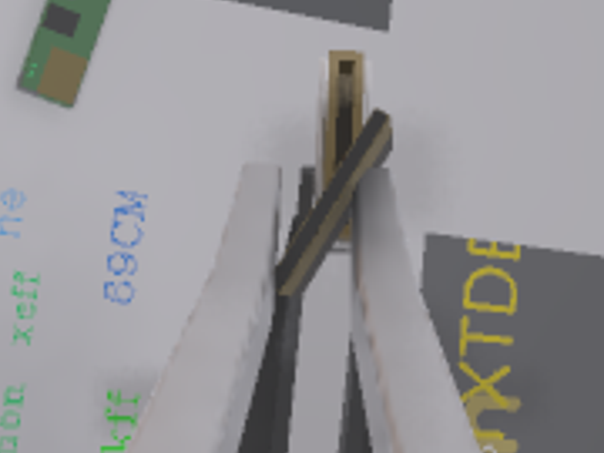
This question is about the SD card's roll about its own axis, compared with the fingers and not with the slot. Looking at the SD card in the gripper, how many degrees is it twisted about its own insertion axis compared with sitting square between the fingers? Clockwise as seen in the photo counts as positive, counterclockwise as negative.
29°

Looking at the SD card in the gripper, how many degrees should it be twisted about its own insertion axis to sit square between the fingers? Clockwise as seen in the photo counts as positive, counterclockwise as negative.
-29°

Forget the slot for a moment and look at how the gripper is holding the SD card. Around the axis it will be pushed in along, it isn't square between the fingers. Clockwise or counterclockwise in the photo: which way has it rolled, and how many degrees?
clockwise, 29 degrees

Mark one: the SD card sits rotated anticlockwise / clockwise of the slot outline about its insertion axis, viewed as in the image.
clockwise

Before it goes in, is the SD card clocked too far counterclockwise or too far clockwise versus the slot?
clockwise

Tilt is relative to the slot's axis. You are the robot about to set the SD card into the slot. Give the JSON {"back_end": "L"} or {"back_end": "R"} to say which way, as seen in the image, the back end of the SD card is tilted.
{"back_end": "L"}

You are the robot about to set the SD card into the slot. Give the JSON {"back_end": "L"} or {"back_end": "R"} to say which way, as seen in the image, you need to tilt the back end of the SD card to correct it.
{"back_end": "R"}

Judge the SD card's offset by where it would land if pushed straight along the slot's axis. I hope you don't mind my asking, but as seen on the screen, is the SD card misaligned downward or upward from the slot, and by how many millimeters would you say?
Downward, 12 mm
